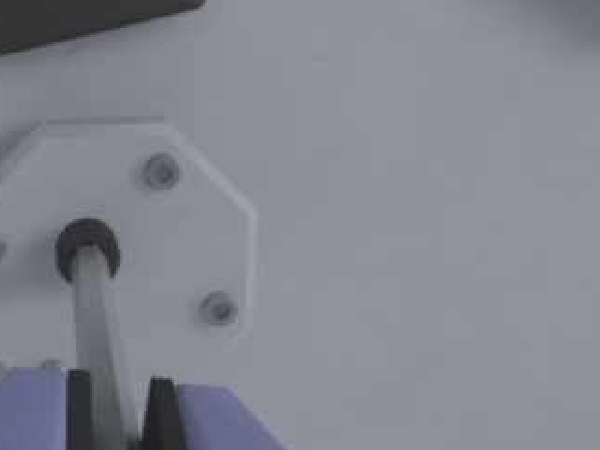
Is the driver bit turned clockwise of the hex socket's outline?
Yes.

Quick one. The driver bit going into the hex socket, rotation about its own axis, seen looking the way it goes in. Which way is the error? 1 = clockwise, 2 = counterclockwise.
1
